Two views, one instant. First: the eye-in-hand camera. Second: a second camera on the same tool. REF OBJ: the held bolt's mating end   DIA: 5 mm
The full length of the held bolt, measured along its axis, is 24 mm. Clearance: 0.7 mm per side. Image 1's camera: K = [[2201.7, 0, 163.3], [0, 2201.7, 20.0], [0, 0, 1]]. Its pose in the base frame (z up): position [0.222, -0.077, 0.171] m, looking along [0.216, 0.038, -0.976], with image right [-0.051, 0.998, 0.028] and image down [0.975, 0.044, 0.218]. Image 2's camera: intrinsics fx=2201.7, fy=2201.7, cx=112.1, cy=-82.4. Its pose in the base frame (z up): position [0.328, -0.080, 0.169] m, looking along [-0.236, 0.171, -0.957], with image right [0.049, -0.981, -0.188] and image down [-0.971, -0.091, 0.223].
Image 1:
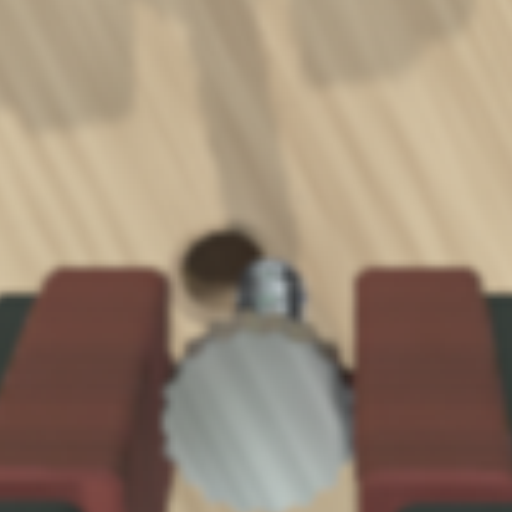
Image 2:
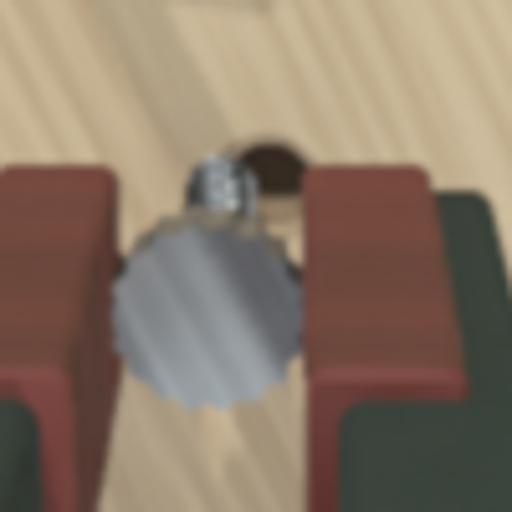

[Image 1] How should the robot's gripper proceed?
Swing the held bolt's tail end 6° to the right, pivoting on its tip. Move the held bolt 3.1 mm to the left and 1.2 mm toward the viewer. Then slide it straight in.
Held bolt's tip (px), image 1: x=272, y=290
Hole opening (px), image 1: x=225, y=275
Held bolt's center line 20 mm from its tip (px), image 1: x=261, y=400
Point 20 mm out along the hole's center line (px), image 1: x=242, y=381
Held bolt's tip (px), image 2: x=220, y=186
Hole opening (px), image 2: x=268, y=189
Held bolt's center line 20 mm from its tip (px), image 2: x=209, y=296
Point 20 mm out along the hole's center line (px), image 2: x=230, y=297
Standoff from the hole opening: 1.7 mm
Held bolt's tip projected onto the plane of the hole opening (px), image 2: x=223, y=178
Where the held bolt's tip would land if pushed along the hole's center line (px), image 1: x=270, y=283

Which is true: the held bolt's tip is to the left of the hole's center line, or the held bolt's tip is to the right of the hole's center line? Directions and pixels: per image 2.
Left
